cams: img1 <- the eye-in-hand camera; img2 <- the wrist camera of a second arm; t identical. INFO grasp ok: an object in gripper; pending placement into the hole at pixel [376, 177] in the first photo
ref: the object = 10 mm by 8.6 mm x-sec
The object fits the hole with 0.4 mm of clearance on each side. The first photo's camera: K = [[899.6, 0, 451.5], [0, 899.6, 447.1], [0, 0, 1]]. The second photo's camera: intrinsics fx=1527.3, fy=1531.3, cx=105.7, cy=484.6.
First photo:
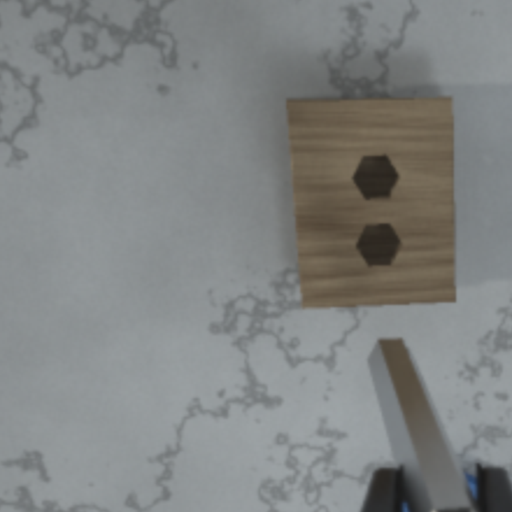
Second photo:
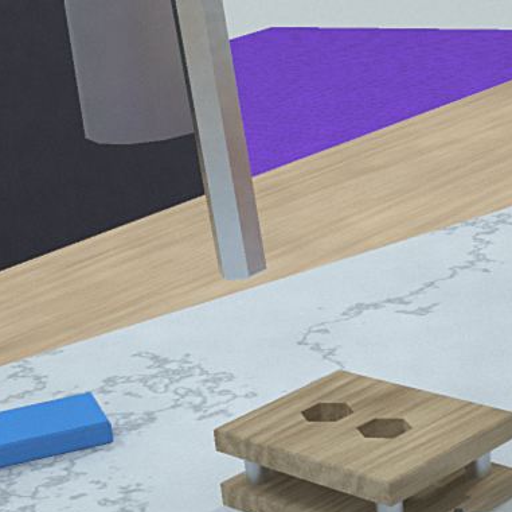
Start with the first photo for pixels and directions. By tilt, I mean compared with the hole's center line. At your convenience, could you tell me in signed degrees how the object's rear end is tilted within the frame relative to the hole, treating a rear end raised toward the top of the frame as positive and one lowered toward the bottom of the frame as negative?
-3°

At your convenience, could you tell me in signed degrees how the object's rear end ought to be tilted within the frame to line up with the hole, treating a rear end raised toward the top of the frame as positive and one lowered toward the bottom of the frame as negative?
+3°

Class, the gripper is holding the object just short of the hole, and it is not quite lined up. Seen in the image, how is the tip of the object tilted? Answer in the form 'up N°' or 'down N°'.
up 3°

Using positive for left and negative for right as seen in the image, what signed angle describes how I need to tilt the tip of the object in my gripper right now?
-2°

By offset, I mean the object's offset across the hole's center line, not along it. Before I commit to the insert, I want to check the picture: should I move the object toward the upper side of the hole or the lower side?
Move it toward the upper side in the picture.
